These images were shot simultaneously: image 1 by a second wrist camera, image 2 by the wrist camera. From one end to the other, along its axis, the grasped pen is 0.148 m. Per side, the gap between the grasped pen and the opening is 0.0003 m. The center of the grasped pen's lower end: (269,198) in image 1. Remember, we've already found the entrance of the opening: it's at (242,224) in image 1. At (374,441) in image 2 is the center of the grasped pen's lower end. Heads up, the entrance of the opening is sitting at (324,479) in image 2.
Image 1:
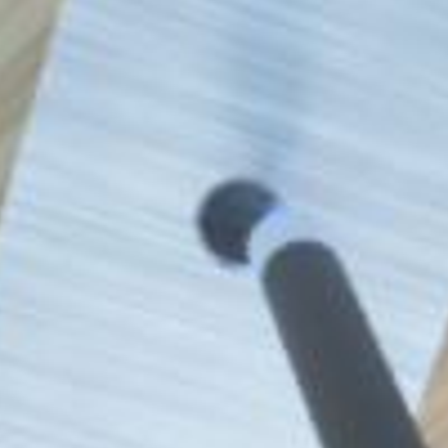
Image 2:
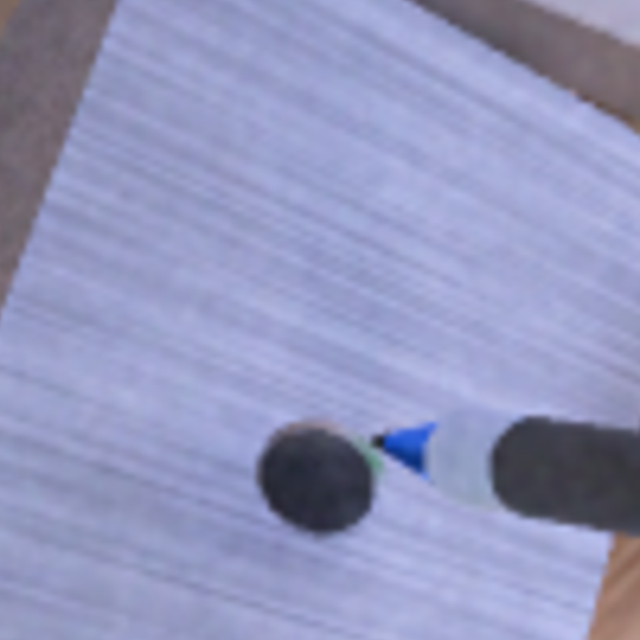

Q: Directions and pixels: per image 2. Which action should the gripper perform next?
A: Tilt the grasped pen's tail end 14° toward the top of the picture, pivoting on its leading end. Move the grasped pen 0.003 m toward the bottom of the picture and 0.004 m to the near side. Then slide it straight in.
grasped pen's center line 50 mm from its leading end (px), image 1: (348,387)
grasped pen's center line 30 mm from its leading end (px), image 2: (586,475)
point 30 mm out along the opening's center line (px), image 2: (501,440)
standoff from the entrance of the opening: 0.003 m
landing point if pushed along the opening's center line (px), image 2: (358,445)
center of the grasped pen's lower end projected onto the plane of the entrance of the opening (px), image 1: (268,194)
